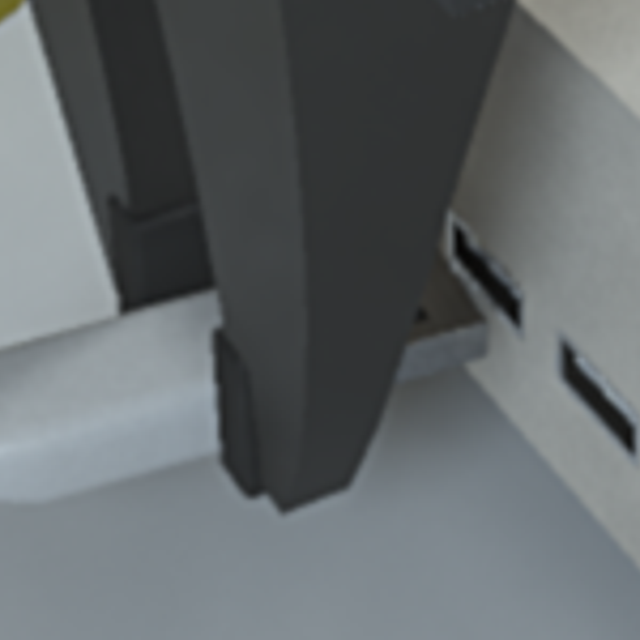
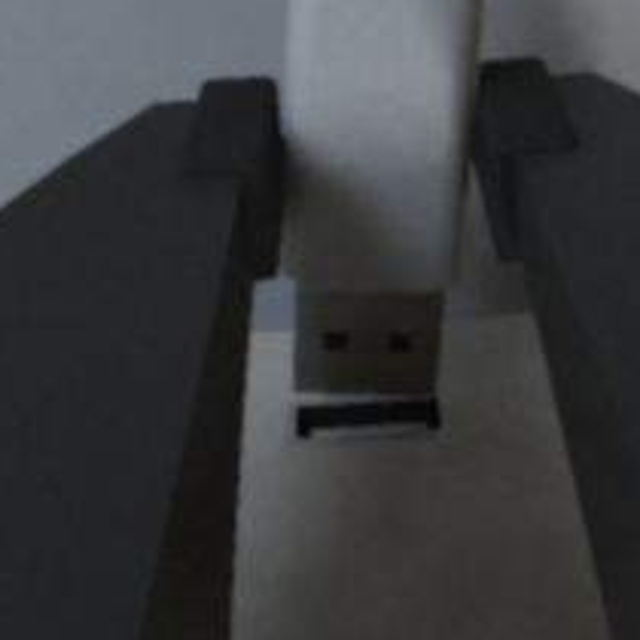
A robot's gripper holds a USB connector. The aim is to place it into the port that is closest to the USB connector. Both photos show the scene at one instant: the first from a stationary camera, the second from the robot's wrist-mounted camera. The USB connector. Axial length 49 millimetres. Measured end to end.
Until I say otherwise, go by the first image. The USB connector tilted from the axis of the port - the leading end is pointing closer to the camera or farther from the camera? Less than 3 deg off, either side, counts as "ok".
Closer

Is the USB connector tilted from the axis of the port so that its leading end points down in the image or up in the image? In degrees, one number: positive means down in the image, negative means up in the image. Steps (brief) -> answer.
Leading end at (462, 300)
30 mm back along its center line: (156, 387)
If it were straight, that would be at (171, 410)
The difference has a component of 27.5 px up in the image
At about 11.19 px/mm, that's 27.5 / 11.19 = 2.5 mm
Its back end leans asin(2.5 / 30) = 5° that way, so its leading end points down in the image
Final answer: 5

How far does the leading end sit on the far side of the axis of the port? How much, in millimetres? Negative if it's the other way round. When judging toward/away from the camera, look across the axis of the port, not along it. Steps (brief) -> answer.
The first image: leading end at (462, 300), port at (486, 274)
The second image: leading end at (363, 381), port at (368, 418)
Let g be the gap along the axis, d the offset away from the first image's camera, and s the offset downward in the first image
s ≈ 1.5 mm
In the first image it looks 2.9 mm out along the axis: 0.92 g + 0.39 d = 2.9
In the second image it looks -0.1 mm across the axis (right is positive): 0.73 d - 0.68 s = -0.1
Solving: g = 2.6 mm, d = 1.3 mm
Final answer: 1.3

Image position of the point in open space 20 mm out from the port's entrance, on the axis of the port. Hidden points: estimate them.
(294, 346)

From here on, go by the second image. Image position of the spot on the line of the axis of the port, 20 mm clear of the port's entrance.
(349, 218)

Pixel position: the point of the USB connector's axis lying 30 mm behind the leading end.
(382, 61)

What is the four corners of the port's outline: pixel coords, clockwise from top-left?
(296, 406), (438, 396), (442, 429), (295, 439)

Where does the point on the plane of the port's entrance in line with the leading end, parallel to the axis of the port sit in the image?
(366, 404)

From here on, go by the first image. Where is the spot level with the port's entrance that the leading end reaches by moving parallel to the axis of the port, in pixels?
(486, 291)
